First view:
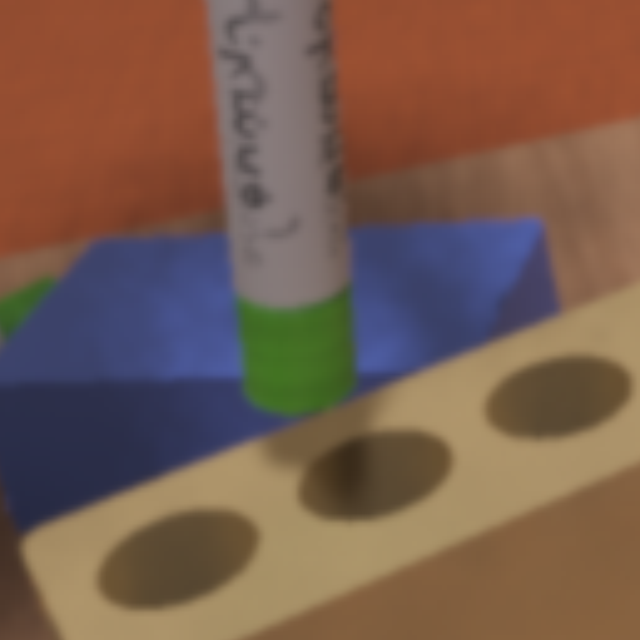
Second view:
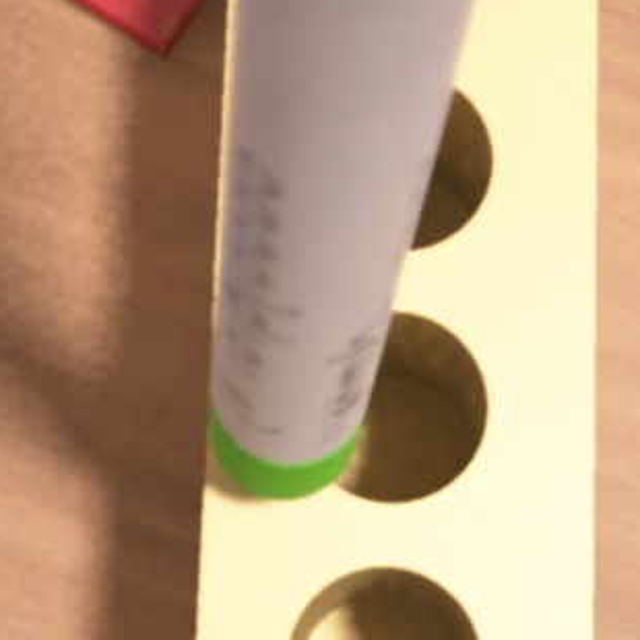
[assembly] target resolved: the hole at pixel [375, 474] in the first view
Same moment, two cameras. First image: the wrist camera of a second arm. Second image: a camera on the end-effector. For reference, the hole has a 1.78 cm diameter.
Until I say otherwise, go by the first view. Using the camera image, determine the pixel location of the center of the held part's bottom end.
(301, 389)
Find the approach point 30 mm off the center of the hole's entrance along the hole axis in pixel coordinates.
(317, 241)
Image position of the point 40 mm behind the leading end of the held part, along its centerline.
(275, 69)
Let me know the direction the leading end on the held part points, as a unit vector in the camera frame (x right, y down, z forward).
[0.00, 0.92, 0.39]
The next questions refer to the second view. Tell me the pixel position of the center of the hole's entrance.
(392, 406)
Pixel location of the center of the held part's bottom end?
(283, 431)
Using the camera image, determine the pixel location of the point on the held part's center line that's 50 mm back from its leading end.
(312, 250)
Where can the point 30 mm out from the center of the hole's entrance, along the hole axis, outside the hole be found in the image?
(394, 356)
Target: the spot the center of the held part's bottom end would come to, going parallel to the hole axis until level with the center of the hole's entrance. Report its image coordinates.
(286, 442)
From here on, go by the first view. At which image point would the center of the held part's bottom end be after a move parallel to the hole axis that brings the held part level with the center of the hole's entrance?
(317, 449)
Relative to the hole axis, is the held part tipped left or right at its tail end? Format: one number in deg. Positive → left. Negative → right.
-8.3
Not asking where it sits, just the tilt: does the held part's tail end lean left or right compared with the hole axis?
Right
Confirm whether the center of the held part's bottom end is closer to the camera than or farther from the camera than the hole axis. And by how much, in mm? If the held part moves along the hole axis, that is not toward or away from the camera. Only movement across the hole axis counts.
Farther, 8 mm
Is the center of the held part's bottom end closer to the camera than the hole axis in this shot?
No
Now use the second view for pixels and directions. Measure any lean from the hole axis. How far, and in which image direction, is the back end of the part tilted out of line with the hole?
4.3° to the right
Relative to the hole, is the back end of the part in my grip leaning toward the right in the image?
Yes
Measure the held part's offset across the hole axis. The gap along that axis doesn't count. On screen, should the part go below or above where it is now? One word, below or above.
above
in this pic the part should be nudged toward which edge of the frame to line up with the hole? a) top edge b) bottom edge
a
